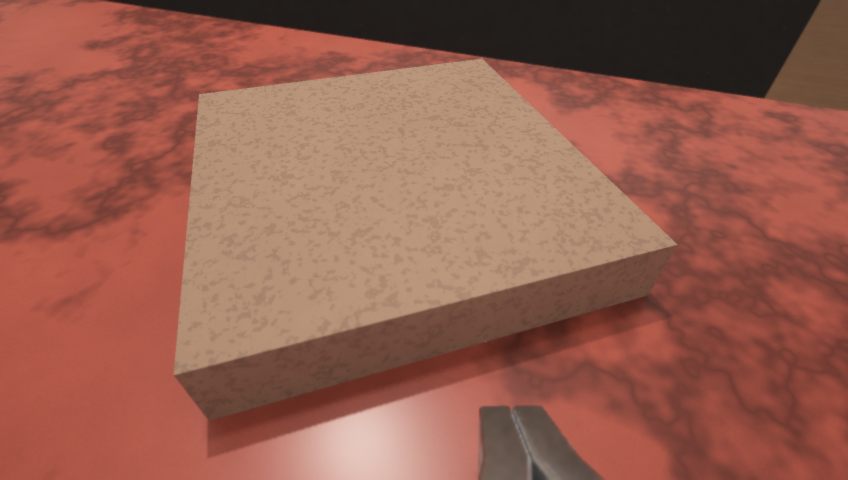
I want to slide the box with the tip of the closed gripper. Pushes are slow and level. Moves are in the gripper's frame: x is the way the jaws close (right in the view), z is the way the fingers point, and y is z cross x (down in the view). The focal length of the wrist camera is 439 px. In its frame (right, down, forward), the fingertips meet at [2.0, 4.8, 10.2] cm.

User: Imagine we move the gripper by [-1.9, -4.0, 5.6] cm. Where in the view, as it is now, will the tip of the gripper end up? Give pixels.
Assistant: [423, 240]

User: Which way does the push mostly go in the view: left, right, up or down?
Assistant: up

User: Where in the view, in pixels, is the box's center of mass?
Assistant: [390, 179]

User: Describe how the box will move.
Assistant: It slides along with almost no turn.
